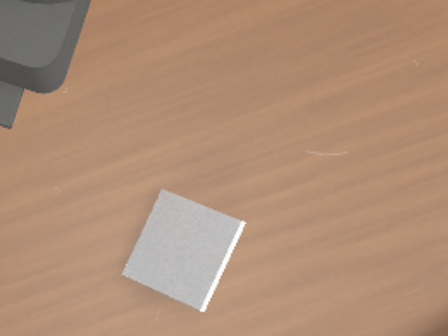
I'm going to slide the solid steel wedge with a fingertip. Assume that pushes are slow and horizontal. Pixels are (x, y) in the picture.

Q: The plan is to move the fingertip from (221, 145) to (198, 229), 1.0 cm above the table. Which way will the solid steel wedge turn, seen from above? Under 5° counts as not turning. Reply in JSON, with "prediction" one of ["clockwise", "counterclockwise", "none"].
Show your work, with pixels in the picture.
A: In the picture, it goes mostly down.
The center of mass is at (192, 254).
The push's line passes through the center of mass.
Pushing down, through the center of mass, slides it with almost no turn.
Answer: {"prediction": "none"}
